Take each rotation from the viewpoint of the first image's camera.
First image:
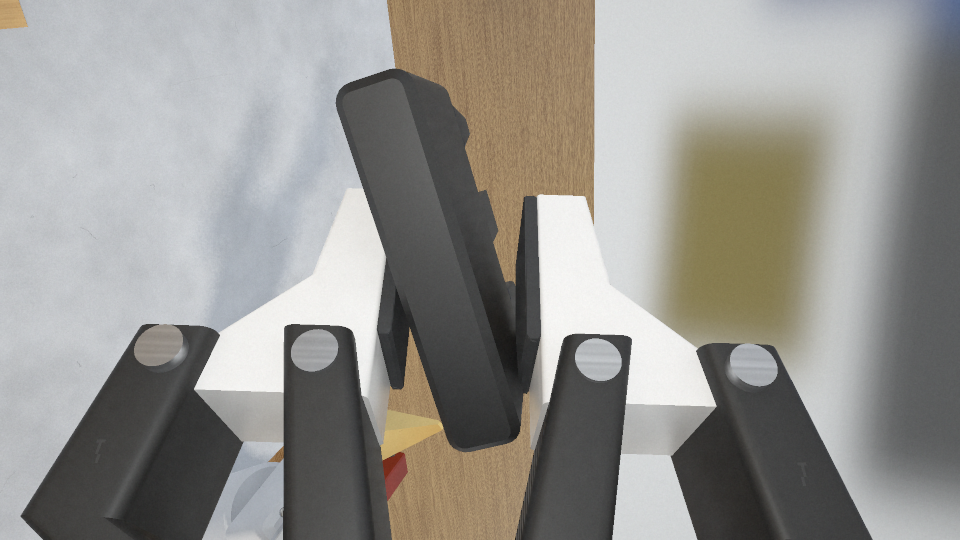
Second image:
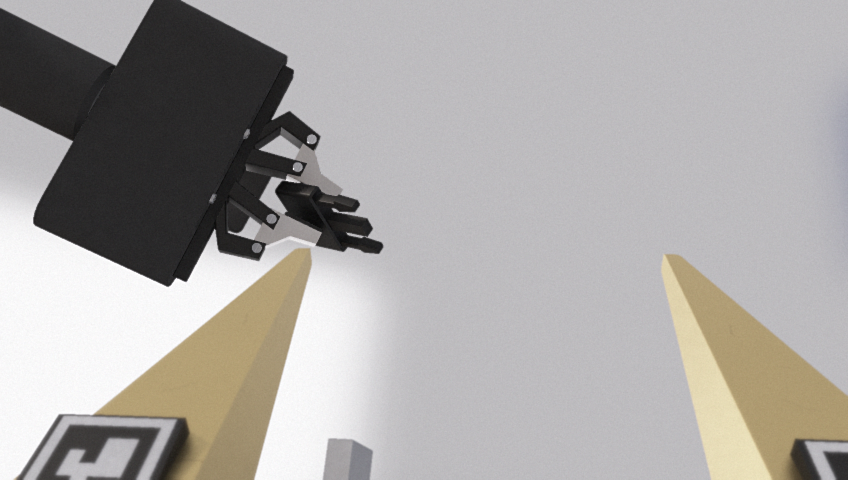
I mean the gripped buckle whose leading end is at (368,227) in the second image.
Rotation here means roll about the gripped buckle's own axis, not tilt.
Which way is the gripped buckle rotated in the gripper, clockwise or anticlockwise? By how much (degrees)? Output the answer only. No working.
19 degrees anticlockwise
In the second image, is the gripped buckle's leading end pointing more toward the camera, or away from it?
Toward
